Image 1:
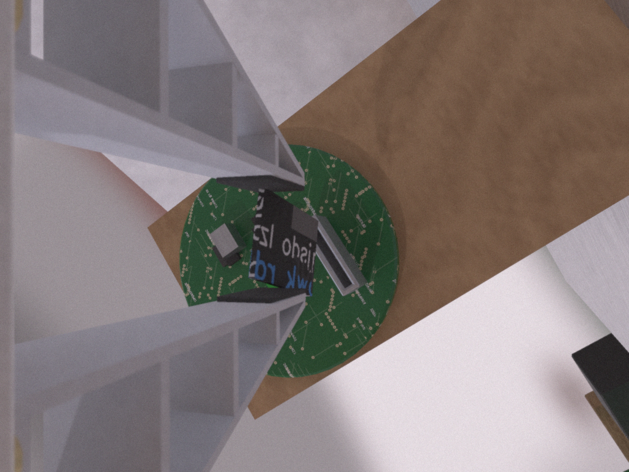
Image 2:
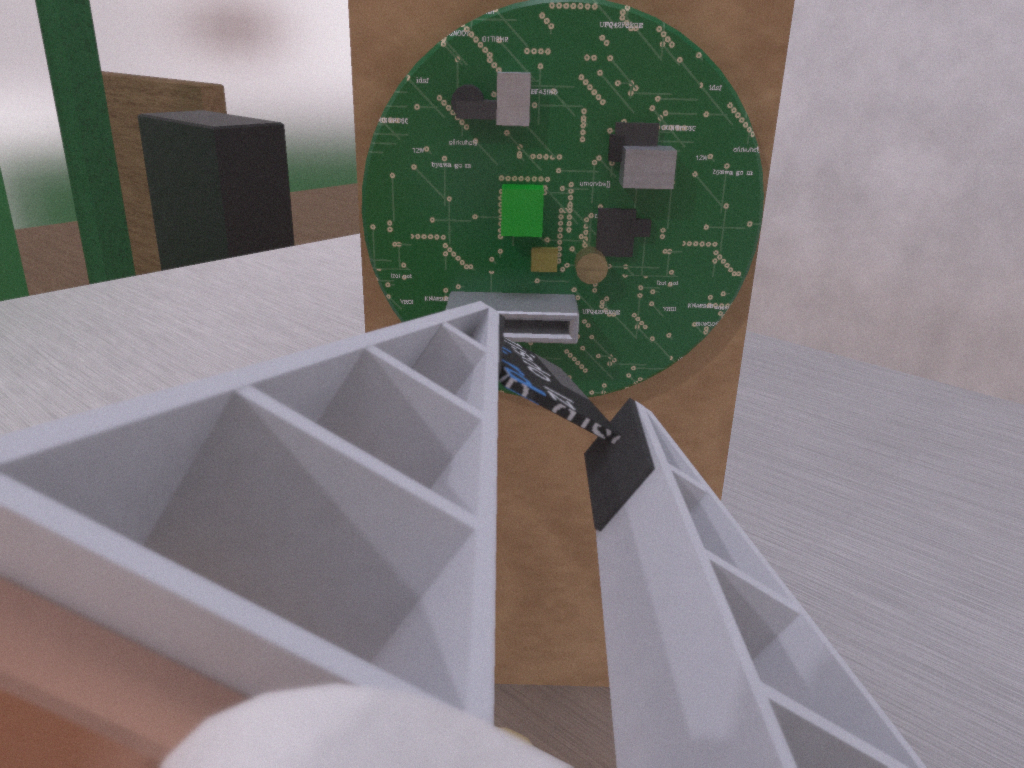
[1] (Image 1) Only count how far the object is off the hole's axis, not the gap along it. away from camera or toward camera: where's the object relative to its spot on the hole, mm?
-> away from camera, 1 mm
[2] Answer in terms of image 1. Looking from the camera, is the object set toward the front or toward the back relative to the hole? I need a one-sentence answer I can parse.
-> It is set toward the back.
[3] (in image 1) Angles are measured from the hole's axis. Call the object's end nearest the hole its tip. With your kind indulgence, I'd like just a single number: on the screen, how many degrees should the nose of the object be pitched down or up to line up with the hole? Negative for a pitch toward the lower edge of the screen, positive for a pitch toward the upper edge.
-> +14.8°
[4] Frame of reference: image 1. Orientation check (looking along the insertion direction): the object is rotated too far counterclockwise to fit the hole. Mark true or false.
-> False
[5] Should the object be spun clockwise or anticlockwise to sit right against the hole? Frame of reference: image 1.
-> anticlockwise
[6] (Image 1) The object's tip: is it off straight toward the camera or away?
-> Toward, by 8.5°.
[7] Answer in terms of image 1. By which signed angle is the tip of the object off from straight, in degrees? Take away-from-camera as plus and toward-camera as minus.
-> -8.5°
